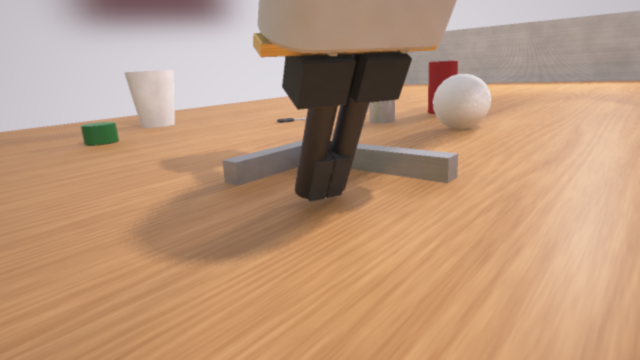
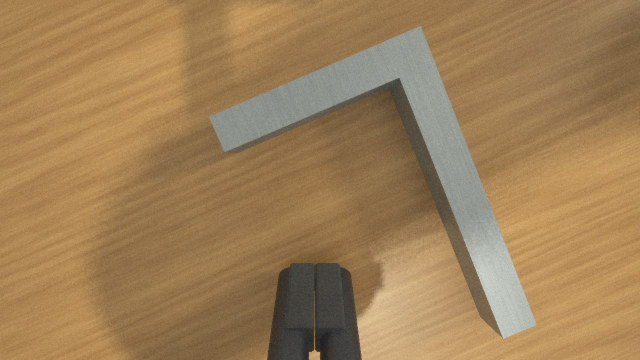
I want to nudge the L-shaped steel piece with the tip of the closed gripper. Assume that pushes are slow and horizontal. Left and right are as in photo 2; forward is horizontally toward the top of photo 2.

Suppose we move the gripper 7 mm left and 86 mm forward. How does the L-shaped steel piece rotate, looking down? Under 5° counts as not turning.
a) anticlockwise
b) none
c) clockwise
c
